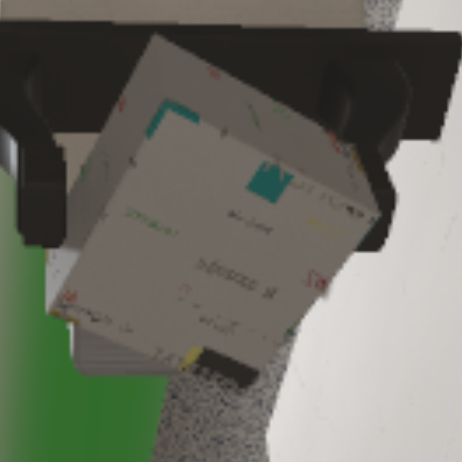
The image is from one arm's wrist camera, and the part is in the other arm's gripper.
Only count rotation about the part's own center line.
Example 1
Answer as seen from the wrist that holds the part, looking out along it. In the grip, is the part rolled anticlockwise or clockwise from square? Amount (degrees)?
anticlockwise, 26 degrees
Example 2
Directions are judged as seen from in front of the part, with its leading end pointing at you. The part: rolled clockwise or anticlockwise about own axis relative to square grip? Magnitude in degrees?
clockwise, 26 degrees
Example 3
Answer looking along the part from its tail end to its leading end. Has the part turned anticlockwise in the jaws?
yes
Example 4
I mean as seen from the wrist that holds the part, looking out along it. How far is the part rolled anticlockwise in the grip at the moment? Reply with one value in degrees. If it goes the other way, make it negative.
26
